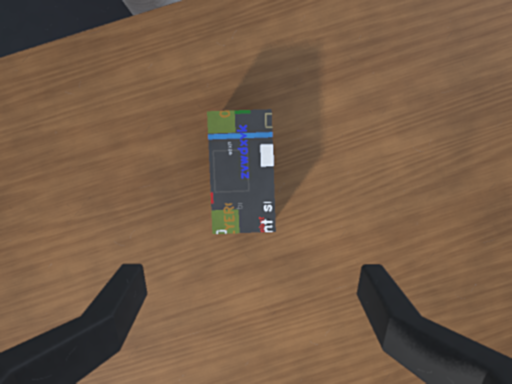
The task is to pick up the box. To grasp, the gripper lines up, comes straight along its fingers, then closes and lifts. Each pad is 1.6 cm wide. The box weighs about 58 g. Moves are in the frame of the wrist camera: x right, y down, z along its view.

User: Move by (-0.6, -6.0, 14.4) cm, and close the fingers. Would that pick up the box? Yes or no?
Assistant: Yes
